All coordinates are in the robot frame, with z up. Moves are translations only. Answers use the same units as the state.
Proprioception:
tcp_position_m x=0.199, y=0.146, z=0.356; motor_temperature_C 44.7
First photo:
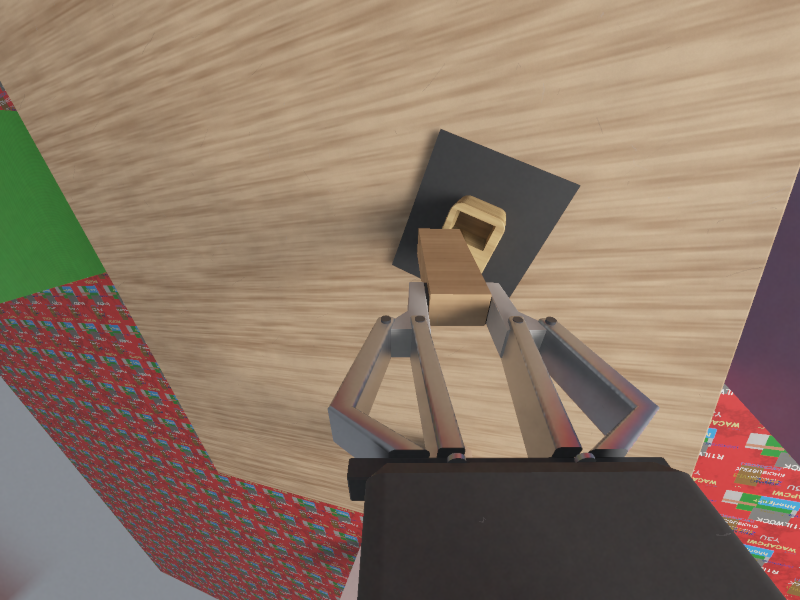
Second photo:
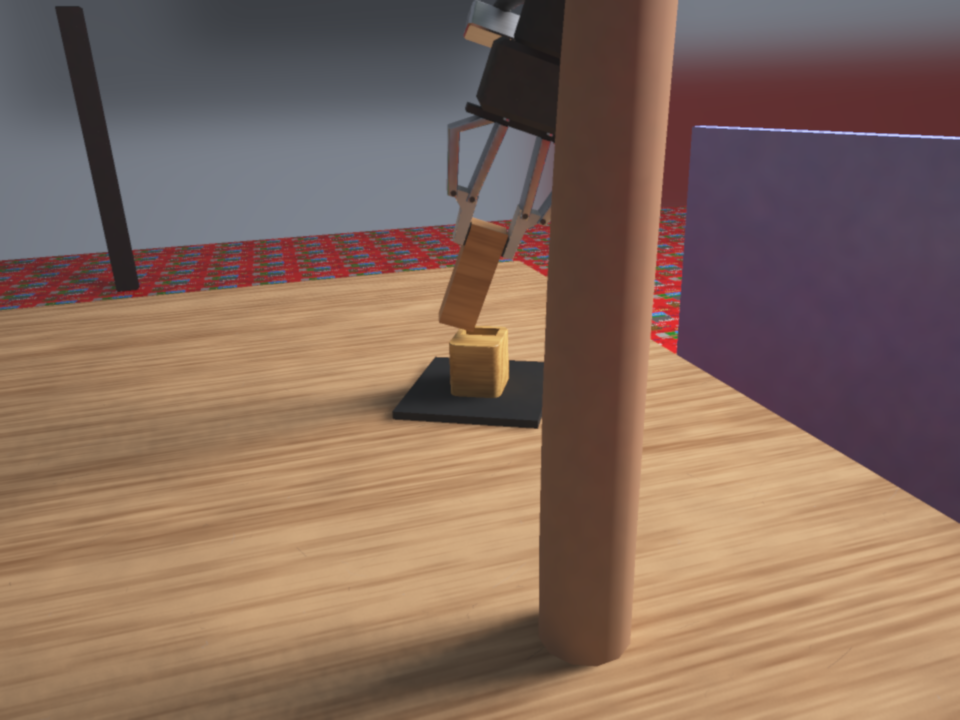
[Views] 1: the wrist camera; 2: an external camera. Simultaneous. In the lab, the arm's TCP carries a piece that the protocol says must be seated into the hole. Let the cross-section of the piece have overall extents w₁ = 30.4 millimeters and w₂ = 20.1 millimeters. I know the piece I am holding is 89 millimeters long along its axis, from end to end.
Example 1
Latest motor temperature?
44.7 C
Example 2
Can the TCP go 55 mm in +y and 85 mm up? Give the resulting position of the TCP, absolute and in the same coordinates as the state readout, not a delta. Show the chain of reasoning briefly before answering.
Now at x=0.199, y=0.146, z=0.356
Move by x=0.000, y=0.055, z=0.085
x: 0.199 + 0.000 = 0.199
y: 0.146 + 0.055 = 0.201
z: 0.356 + 0.085 = 0.441
So: x=0.199, y=0.201, z=0.441
